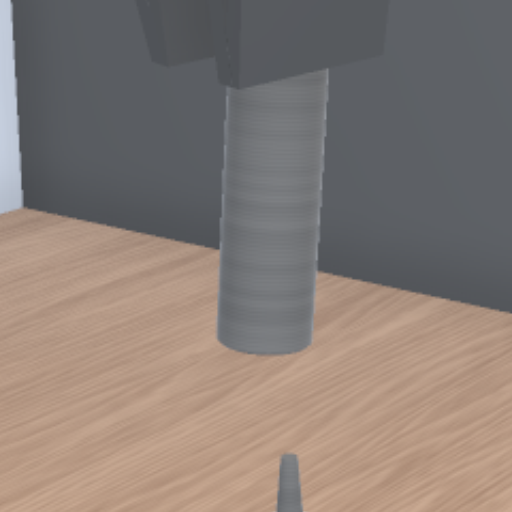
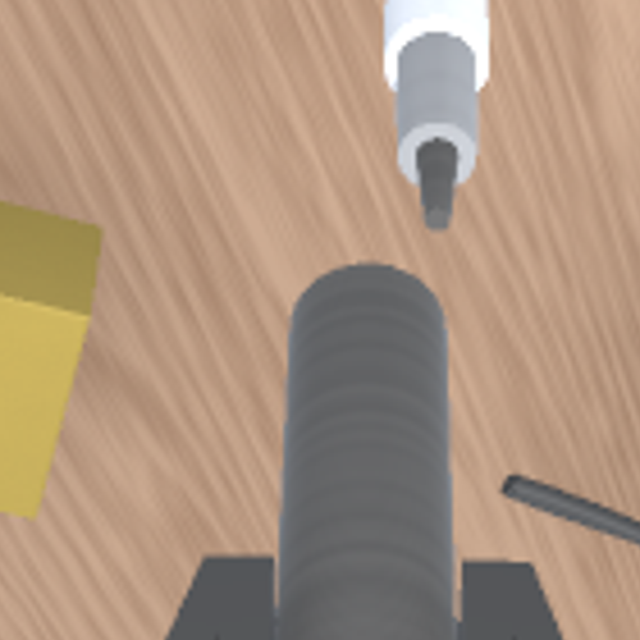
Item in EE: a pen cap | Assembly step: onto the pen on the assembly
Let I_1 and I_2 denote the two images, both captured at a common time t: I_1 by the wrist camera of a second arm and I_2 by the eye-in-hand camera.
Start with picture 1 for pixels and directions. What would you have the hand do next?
Tilt the pen cap's back end 3.5° left, pivoting on its leading end. Shift the pen cap 2.5 mm right and 3.7 mm to the near side. Then push it straight on.
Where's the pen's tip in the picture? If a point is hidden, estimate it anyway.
[289, 456]
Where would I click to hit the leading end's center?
[264, 340]
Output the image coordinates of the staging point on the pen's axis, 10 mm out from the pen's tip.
[288, 367]
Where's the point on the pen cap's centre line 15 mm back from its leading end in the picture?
[271, 200]
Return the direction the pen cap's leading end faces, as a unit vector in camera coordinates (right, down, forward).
[-0.07, 0.96, 0.27]
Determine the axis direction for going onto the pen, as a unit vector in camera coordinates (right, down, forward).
[-0.01, 0.95, 0.30]
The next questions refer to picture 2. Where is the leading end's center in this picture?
[368, 328]
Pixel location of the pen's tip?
[437, 220]
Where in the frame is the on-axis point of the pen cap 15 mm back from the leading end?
[366, 471]
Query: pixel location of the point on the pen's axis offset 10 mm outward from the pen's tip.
[437, 312]
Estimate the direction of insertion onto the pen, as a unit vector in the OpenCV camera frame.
[0.02, -0.74, 0.67]
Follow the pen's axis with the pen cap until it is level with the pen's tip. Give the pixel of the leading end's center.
[370, 221]
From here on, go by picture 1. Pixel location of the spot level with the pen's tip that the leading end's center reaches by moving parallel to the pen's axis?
[265, 443]
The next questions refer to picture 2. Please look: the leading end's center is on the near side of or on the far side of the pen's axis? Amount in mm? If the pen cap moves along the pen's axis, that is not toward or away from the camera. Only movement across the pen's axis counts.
0.1 mm to the far side
